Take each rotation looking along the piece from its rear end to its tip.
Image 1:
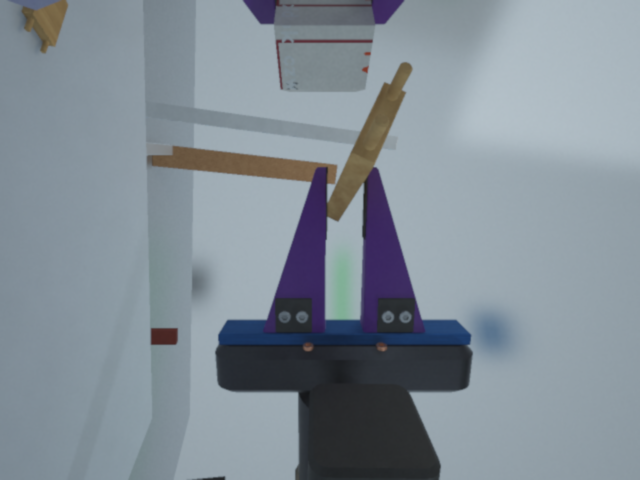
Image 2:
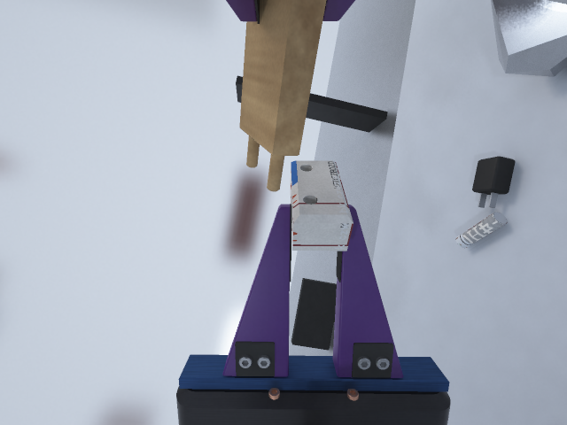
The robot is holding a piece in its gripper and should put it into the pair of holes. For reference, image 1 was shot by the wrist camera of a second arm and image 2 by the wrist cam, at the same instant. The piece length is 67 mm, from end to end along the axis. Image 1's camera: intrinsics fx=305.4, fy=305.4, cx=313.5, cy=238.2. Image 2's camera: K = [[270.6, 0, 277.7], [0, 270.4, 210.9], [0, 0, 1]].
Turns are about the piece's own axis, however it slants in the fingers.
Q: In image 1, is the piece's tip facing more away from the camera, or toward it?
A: toward

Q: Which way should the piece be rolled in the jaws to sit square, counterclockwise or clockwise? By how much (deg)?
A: 24.2 degrees clockwise

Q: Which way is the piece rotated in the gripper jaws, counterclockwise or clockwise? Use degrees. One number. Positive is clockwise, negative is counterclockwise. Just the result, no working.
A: -24.2

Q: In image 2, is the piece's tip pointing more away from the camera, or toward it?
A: away
